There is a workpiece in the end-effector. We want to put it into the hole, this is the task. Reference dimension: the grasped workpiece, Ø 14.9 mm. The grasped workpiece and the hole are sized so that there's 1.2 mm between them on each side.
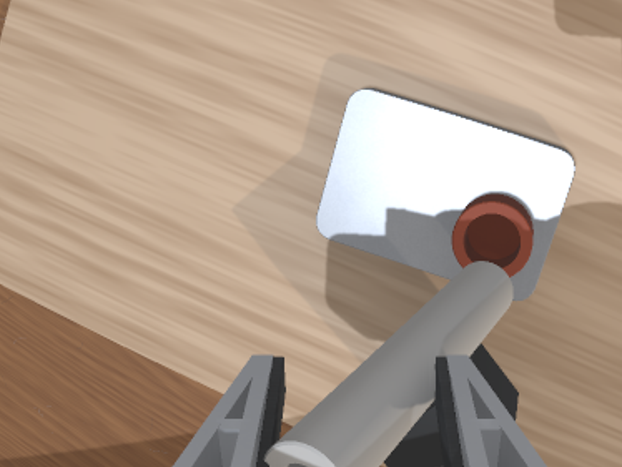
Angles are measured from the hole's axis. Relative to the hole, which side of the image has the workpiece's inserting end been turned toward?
Right

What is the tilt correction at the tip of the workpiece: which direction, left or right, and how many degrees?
Left, 13.0°

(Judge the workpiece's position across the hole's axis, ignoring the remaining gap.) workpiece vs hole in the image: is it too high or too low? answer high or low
low

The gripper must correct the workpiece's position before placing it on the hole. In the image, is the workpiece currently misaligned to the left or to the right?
To the right

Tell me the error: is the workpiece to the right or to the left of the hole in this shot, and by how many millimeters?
To the right, 1.2 millimeters

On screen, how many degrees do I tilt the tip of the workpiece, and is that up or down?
4.8°, down
